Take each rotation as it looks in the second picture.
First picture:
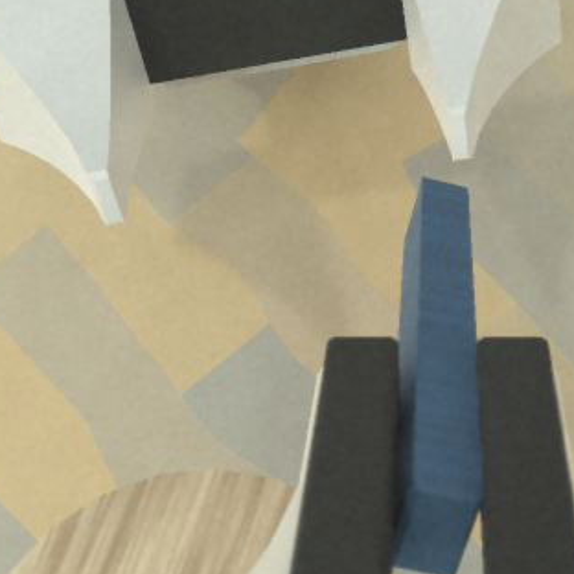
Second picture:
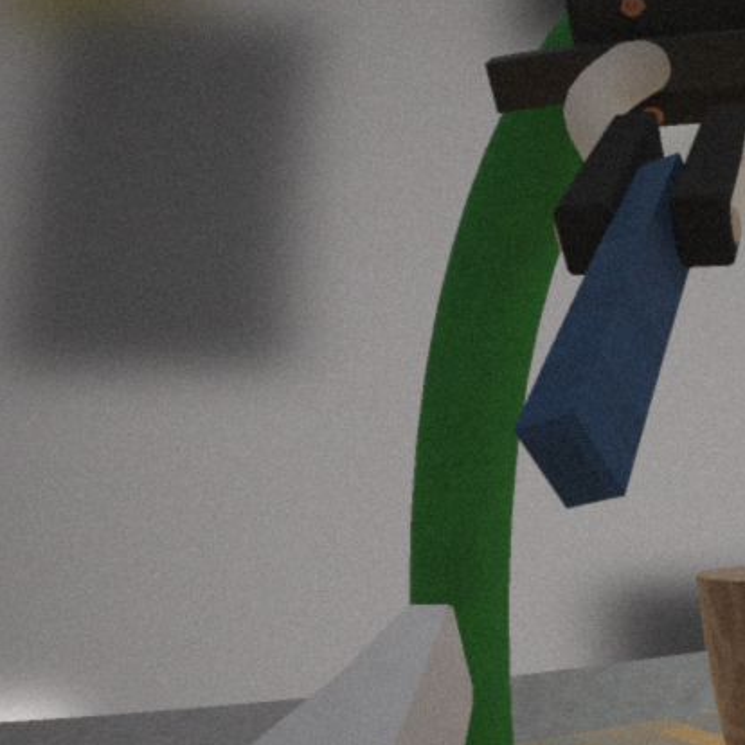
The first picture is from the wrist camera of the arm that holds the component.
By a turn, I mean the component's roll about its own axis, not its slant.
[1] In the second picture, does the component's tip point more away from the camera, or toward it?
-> toward
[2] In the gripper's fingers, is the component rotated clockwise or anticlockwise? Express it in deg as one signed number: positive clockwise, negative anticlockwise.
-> -14.9
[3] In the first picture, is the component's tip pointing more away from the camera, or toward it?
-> away
